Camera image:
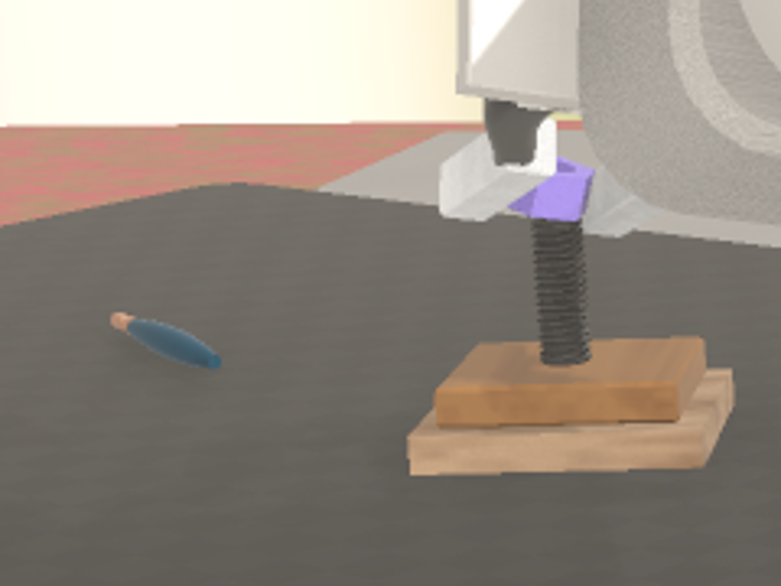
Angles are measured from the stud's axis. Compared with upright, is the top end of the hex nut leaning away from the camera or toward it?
toward
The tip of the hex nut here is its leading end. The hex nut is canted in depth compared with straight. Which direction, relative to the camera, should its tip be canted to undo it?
Toward the camera
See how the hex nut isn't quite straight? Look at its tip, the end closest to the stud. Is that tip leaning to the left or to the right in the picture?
Left
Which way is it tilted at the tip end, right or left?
left
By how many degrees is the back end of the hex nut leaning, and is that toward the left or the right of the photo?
15°, toward the right.
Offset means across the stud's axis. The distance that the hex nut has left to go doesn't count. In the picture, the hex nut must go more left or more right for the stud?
More right
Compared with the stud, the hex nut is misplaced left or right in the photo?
Left
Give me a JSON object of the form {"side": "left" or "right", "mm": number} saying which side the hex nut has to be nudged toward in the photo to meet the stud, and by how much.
{"side": "right", "mm": 2.9}
